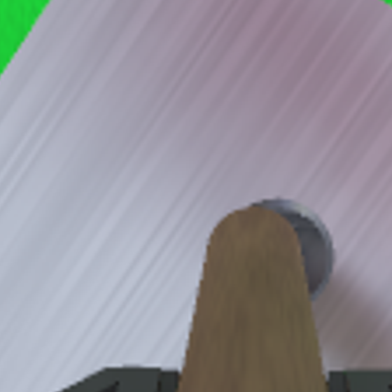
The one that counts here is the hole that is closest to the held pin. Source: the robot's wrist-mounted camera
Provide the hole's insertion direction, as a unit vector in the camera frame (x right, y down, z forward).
[0.29, 0.08, 0.95]
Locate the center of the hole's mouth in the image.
(274, 257)
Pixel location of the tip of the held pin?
(253, 253)
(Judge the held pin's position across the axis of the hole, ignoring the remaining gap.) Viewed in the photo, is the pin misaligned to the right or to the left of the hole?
Left
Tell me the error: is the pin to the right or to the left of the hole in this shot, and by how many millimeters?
To the left, 2.3 millimeters
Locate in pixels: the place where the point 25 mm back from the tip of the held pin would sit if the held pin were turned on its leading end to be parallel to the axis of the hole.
(202, 228)
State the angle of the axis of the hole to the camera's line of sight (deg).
14
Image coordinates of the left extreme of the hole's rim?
(223, 259)
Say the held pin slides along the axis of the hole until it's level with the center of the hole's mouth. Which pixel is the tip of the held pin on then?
(257, 255)
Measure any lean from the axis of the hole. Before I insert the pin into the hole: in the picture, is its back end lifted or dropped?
Dropped
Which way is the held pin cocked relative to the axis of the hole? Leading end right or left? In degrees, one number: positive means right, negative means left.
-13
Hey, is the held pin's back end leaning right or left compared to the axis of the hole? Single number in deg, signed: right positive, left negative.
+13
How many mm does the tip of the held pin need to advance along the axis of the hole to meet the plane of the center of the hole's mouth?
Unclear when looking along the axis: about 0 to 14 mm. A look from the side would settle it.
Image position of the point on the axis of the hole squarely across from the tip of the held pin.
(270, 255)
